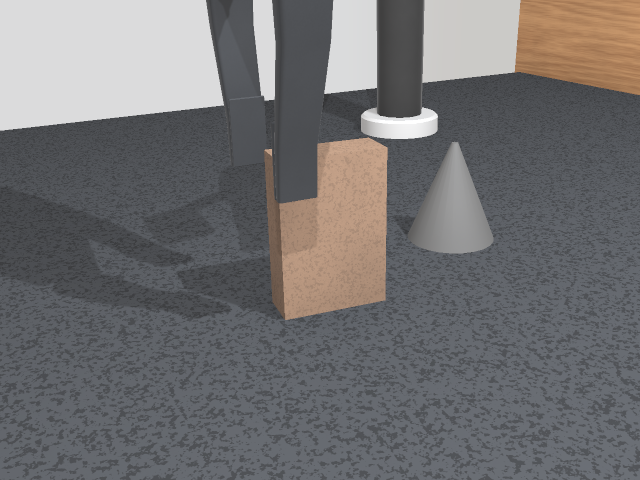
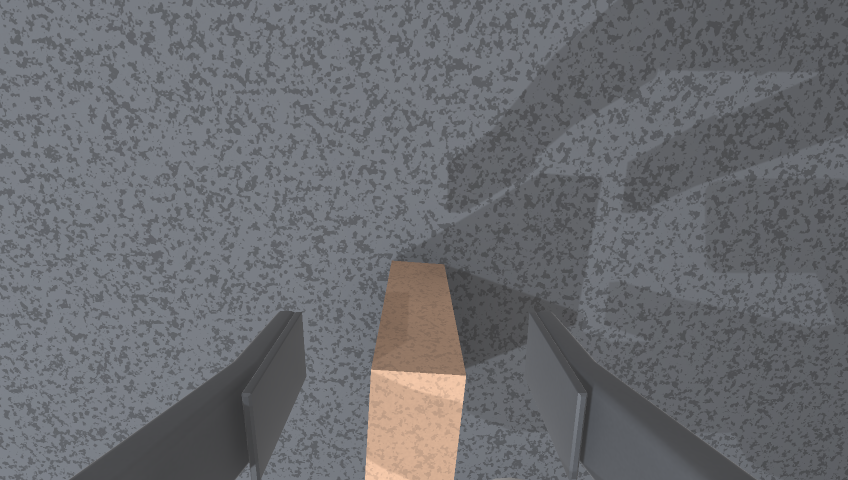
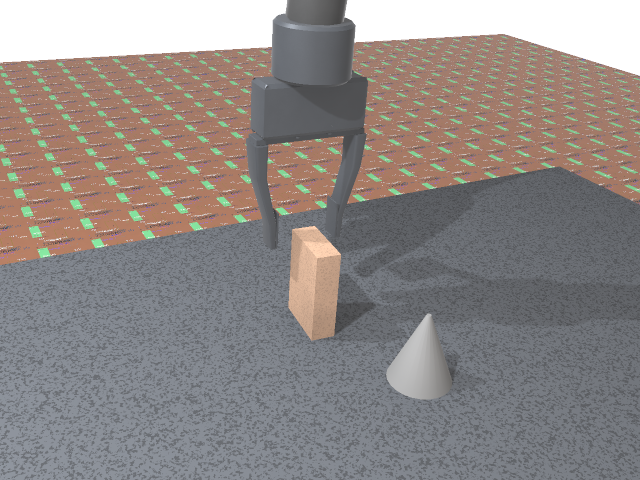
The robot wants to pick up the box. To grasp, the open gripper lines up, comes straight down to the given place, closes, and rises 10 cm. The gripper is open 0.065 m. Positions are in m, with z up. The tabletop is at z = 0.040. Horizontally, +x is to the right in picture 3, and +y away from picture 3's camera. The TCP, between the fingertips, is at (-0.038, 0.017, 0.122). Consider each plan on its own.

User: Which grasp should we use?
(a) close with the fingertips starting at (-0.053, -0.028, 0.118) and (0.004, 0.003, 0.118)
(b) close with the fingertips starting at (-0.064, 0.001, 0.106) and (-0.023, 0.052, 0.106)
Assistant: (a)
